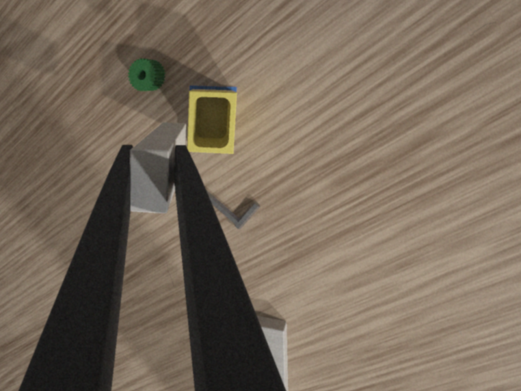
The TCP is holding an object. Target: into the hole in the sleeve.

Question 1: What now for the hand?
Move the object 17.4 mm to the right and 7.2 mm toward the top of the picture. Then push it straight in.
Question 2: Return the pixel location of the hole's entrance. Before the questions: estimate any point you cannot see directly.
(211, 122)
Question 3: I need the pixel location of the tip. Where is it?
(173, 142)
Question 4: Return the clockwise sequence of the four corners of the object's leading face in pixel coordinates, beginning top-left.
(162, 122), (186, 123), (184, 162), (161, 161)
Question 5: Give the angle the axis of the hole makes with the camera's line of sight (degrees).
6.1°
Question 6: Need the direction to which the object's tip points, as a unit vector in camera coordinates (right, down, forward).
[0.10, -0.17, 0.98]
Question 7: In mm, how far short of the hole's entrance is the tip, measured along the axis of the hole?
Hard to tell from nearly end-on: about 13 to 34 mm. A look from the side would settle it.
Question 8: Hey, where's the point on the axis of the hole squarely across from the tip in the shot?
(211, 127)
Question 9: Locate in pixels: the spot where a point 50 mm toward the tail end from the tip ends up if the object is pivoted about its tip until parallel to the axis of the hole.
(158, 165)
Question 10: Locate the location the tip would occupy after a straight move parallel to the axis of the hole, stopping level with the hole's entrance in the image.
(177, 136)
